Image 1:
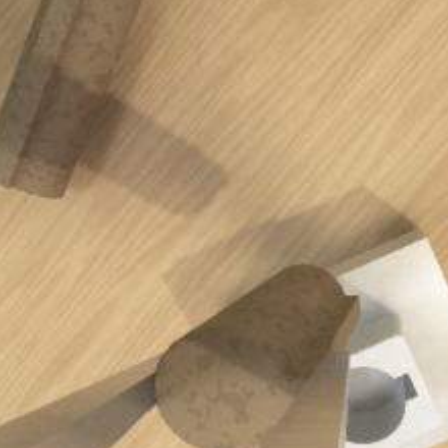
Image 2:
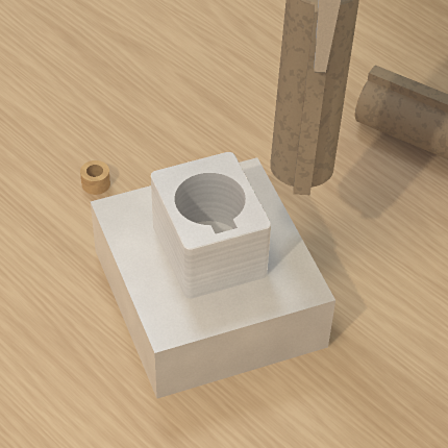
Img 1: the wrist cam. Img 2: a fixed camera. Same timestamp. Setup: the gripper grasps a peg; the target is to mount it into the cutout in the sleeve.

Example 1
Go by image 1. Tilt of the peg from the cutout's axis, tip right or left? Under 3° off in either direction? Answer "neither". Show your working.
Tip at (306, 304)
50 mm back along its center line: (270, 342)
If it were straight, that would be at (289, 345)
The difference has a component of 19.0 px left
At about 3.75 px/mm, that's 19.0 / 3.75 = 5.1 mm
Its rear end leans asin(5.1 / 50) = 6° that way, so its tip points right
Answer: right
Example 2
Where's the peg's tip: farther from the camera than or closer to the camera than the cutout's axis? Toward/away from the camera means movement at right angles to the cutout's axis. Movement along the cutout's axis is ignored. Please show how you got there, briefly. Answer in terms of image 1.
Image 1: tip at (306, 304), cutout at (364, 406)
Image 2: tip at (301, 167), cutout at (210, 198)
Let g be the gap along the axis, d the offset away from image 1's camera, and s the offset to the right in image 1
s ≈ -26.2 mm
In image 1 it looks -35.6 mm out along the axis: 0.38 g + 0.91 d + 0.13 s = -35.6
In image 2 it looks 14.3 mm out along the axis: 0.69 g + 0.17 d - 0.71 s = 14.3
Solving: g = 2.8 mm, d = -36.5 mm
Answer: closer
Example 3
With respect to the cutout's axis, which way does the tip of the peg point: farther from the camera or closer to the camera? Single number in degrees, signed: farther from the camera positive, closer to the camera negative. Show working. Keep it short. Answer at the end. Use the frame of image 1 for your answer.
Tip at (306, 304)
50 mm back along its center line: (270, 342)
If it were straight, that would be at (289, 345)
The difference has a component of 0.1 px closer to the camera
At about 3.47 px/mm, that's 0.1 / 3.47 = 0.0 mm
Its rear end leans asin(0.0 / 50) = 0° that way
Answer: 0
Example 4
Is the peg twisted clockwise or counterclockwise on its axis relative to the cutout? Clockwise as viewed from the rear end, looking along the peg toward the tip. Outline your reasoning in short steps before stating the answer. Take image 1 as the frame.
Across its tip, its midline runs from (260, 303) to (351, 304)
Matched to the cutout, that would run from (265, 321) to (347, 286)
So it's rolled about 24° clockwise
Answer: clockwise
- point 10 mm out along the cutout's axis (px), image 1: (363, 416)
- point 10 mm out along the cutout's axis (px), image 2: (210, 182)
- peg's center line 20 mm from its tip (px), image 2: (306, 131)
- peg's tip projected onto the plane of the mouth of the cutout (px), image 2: (301, 171)
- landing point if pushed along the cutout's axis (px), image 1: (306, 302)
